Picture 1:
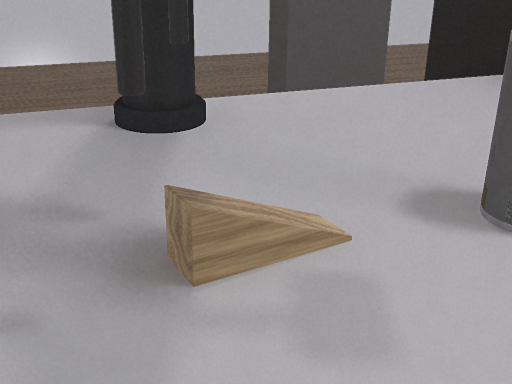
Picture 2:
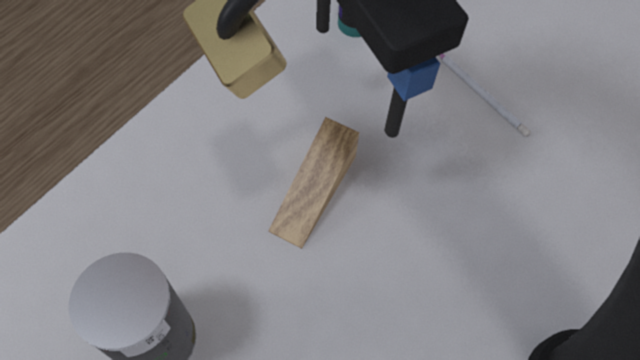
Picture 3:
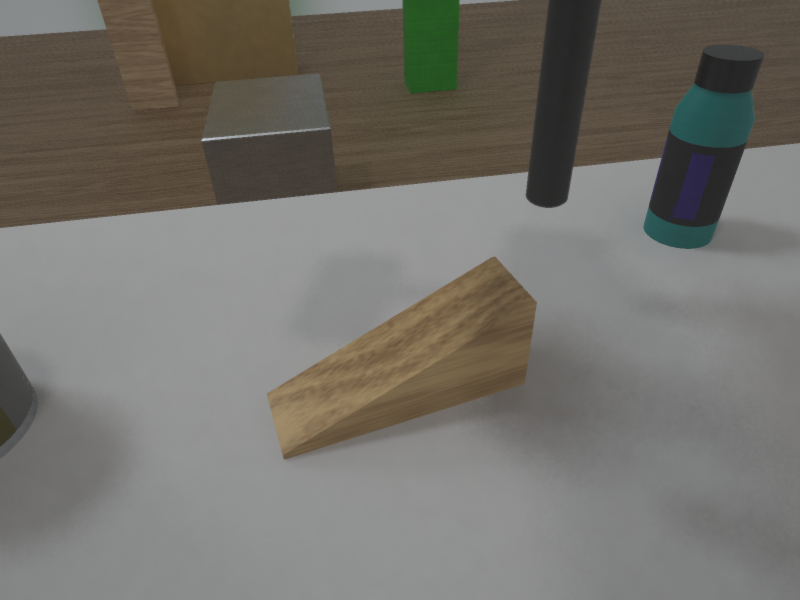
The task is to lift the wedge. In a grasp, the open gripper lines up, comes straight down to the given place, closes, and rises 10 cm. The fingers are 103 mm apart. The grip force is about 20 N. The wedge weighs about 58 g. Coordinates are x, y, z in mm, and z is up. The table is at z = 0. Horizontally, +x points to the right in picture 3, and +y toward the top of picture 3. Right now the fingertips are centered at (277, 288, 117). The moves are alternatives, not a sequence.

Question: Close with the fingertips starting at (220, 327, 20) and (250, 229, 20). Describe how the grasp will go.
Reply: It's held firmly, and lifts cleanly.

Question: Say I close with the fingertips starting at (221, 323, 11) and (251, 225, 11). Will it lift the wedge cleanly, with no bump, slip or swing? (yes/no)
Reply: yes

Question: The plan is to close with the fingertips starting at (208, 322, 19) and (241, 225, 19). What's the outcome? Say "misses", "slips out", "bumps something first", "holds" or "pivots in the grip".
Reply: holds

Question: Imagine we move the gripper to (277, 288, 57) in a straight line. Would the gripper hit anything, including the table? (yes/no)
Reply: no

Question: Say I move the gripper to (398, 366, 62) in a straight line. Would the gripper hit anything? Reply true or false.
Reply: true

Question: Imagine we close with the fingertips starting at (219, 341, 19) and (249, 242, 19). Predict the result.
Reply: It's held firmly, and lifts cleanly.

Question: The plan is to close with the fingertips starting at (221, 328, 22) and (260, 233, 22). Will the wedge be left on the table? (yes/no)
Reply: no

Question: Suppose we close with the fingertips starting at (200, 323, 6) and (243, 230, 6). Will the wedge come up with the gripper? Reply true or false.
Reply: true
